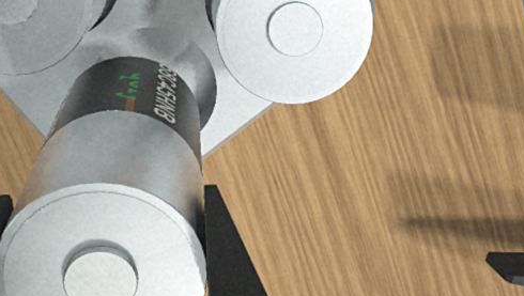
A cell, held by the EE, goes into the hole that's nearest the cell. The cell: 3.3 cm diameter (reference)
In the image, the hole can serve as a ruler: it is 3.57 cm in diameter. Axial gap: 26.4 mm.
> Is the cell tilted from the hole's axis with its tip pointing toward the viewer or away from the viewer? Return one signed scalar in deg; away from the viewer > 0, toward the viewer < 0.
-5

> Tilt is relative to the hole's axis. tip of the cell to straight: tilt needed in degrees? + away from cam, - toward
+5°

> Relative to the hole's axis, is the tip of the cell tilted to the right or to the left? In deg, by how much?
left, 2 deg

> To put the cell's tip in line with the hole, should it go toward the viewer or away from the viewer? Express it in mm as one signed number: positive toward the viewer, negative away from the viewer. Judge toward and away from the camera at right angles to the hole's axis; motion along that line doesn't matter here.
1.2

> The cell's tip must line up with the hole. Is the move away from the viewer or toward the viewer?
toward

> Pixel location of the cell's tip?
[130, 121]

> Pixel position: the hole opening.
[152, 90]

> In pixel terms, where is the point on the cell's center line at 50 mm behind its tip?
[108, 238]

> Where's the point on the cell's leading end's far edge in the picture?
[115, 181]

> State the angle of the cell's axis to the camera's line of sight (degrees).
24 deg

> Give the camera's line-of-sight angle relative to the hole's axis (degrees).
16 deg

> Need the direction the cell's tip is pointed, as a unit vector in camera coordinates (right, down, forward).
[-0.06, -0.30, 0.95]

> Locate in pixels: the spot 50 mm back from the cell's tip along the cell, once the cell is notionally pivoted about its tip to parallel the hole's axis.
[105, 212]

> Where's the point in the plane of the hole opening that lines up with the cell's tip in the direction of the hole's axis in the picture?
[138, 91]
